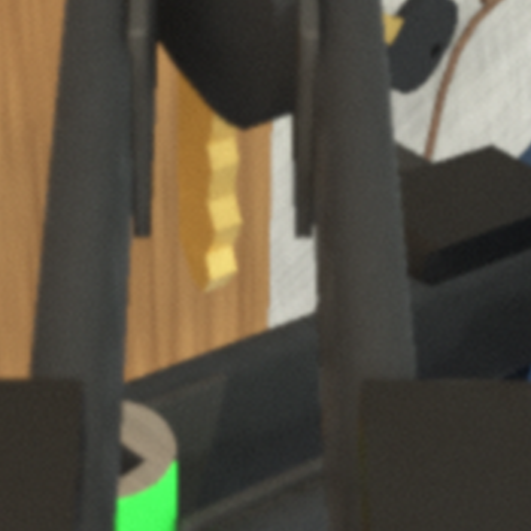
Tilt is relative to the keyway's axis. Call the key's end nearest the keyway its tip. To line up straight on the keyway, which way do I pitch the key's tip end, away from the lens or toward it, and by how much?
Toward the lens, 4°

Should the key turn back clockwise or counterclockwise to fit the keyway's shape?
counterclockwise

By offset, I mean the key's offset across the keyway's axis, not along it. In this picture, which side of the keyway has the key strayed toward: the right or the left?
It has strayed toward the right.
